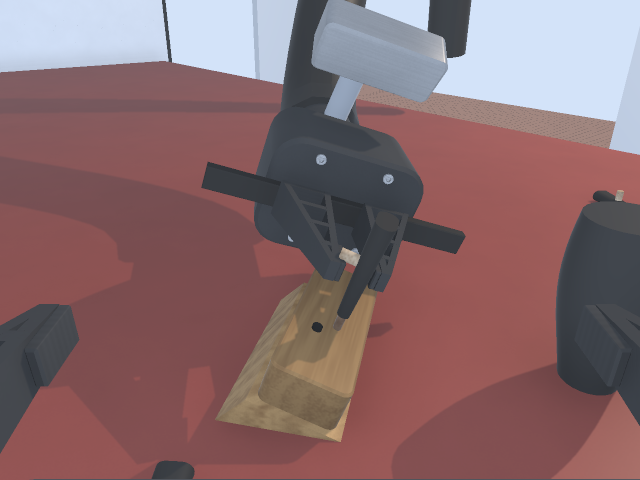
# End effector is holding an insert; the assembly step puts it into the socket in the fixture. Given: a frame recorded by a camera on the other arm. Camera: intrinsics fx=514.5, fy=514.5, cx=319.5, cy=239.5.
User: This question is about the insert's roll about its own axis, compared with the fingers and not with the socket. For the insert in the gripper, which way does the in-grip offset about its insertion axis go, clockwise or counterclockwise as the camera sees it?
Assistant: clockwise
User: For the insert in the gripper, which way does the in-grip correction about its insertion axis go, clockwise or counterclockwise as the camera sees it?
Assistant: counterclockwise
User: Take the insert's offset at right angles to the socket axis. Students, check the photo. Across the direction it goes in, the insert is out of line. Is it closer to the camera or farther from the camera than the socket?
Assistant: Farther
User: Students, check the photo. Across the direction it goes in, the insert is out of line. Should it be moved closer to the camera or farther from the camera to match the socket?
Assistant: Closer
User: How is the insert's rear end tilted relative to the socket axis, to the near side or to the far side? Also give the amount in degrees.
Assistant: near side, 5 degrees
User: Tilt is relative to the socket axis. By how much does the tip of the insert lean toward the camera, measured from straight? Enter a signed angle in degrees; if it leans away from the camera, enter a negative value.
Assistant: -5°
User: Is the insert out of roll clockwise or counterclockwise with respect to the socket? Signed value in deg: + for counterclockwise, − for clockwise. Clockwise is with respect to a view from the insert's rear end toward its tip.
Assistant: 0
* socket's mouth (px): (317, 327)
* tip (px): (337, 326)
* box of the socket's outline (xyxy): [311, 321, 322, 332]
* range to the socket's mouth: 22.1 cm
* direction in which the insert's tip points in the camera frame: [-0.31, 0.78, 0.54]
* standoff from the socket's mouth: 1.5 mm
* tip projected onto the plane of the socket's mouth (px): (336, 328)
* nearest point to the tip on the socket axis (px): (318, 324)
